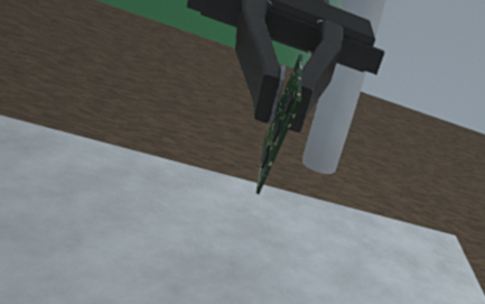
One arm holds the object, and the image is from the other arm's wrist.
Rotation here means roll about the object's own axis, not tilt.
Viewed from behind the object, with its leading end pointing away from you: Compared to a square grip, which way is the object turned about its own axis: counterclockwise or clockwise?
counterclockwise
